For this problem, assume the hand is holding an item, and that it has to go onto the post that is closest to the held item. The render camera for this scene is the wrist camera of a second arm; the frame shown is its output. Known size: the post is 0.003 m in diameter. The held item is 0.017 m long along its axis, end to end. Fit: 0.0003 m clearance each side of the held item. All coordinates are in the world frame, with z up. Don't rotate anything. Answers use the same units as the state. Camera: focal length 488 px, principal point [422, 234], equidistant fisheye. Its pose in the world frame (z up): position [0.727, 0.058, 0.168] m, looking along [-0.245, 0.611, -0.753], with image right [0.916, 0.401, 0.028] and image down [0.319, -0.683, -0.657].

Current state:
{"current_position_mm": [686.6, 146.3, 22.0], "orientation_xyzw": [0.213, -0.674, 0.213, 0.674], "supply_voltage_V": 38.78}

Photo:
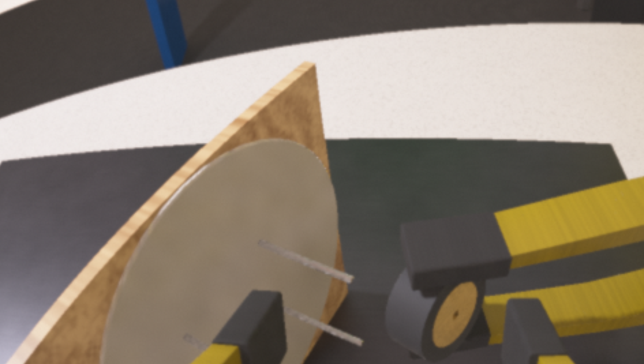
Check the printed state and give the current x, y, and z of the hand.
[686.6, 146.3, 22.0]
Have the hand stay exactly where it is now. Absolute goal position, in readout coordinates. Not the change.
[686.6, 146.3, 22.0]
